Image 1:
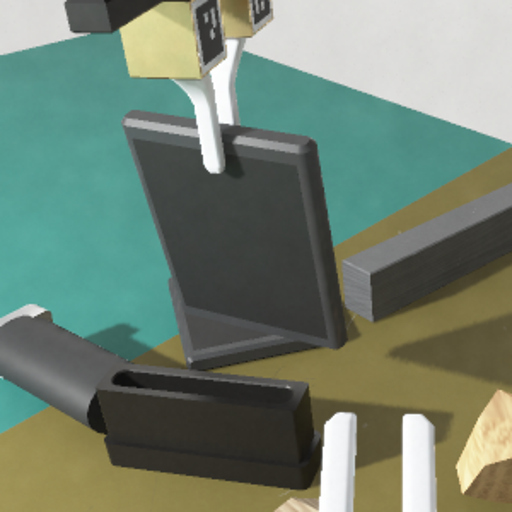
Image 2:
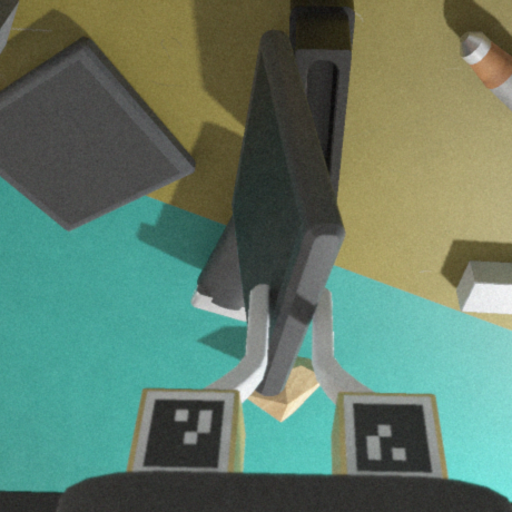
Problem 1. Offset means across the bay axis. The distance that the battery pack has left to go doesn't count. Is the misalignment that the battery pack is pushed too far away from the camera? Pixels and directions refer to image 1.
Yes

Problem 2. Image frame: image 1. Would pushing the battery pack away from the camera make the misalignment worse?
Yes

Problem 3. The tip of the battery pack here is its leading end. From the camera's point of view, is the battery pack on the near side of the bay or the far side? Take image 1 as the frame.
The far side.

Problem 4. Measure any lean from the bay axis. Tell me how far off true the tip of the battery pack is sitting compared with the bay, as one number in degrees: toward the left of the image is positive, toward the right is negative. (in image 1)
-5°

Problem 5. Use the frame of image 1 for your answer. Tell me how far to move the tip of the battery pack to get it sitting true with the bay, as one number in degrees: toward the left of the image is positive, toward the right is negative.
5°

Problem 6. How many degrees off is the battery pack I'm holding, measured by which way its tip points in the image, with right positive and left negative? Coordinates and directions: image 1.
5°

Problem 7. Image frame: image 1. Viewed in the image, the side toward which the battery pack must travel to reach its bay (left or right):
Left

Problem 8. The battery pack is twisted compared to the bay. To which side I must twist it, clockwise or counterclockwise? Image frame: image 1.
Counterclockwise

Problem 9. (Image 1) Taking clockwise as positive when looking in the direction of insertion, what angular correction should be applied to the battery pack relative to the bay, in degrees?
-11°

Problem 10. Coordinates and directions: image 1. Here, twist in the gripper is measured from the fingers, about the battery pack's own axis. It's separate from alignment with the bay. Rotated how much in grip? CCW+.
-11°

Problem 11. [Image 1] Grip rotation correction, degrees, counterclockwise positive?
+11°

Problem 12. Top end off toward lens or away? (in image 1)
toward
